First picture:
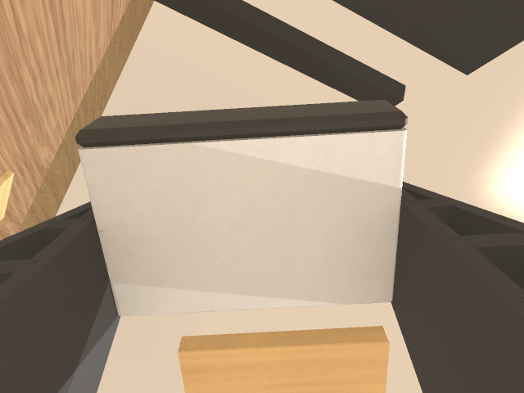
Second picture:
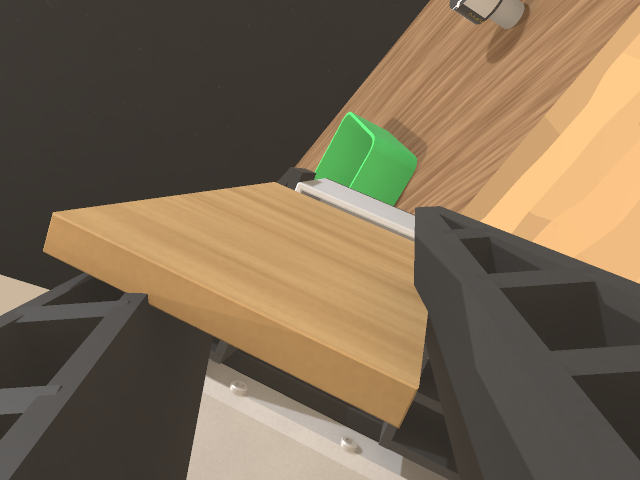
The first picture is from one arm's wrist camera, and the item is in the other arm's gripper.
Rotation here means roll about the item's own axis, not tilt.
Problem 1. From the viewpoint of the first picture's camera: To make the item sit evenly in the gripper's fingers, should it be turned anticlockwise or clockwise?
clockwise
